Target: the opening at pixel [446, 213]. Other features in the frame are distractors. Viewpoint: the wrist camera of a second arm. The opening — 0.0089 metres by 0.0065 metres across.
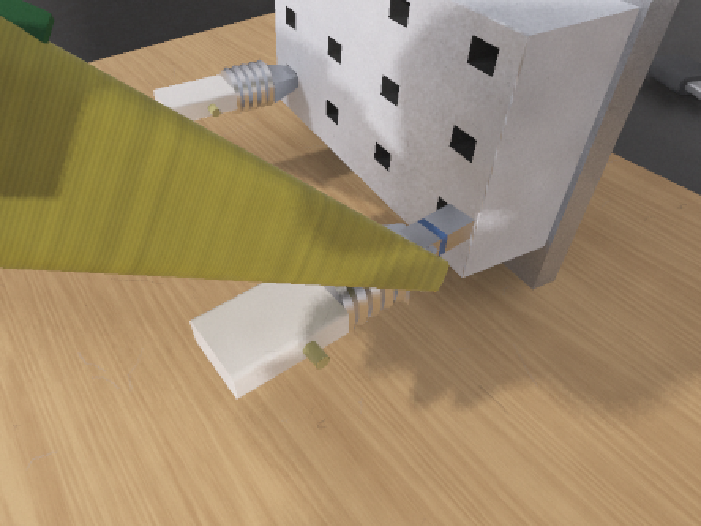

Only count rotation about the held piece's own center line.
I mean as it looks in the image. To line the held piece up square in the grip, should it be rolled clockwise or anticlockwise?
anticlockwise
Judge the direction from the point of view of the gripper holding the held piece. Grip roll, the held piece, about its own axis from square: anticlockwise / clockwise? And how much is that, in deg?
21° clockwise
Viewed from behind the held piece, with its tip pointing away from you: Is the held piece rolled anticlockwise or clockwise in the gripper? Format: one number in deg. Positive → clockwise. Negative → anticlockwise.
21
